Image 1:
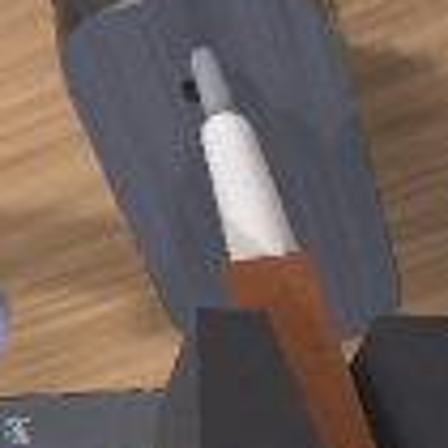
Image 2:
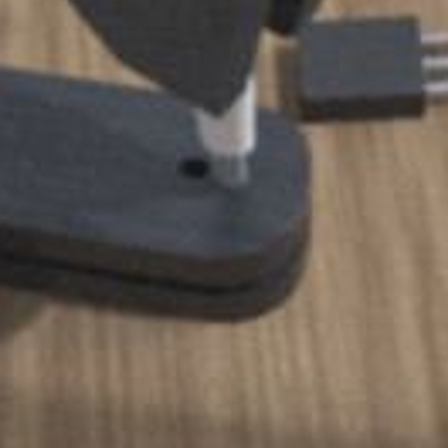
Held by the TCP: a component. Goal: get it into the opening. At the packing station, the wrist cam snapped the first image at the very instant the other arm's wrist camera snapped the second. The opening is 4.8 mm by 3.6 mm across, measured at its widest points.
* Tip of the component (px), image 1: (203, 55)
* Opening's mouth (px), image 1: (200, 90)
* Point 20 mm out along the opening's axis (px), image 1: (238, 264)
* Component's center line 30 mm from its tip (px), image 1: (288, 332)
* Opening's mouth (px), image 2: (194, 167)
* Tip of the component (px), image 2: (232, 181)
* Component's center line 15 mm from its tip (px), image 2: (225, 118)
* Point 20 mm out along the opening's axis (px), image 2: (184, 75)
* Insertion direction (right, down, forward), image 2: [0.05, 0.53, 0.84]
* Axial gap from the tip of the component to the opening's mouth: 0.2 mm
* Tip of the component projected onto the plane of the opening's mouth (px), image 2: (232, 182)
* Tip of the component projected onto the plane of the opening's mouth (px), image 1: (203, 54)
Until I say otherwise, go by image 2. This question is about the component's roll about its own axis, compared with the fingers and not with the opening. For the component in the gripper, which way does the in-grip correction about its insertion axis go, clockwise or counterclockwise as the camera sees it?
clockwise
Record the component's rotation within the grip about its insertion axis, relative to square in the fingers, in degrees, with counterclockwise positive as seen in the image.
+22°
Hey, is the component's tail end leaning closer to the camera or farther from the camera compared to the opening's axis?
Closer
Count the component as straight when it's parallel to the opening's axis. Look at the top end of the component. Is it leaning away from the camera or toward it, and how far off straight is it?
Toward the camera, 3 degrees
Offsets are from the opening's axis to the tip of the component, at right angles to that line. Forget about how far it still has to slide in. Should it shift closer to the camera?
No
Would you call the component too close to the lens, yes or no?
Yes
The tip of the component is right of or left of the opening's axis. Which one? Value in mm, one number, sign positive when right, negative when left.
5.2
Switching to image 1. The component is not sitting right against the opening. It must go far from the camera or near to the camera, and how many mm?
Far from the camera, by 6.1 mm.
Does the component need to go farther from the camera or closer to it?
Farther from the camera, by 6.1 mm.
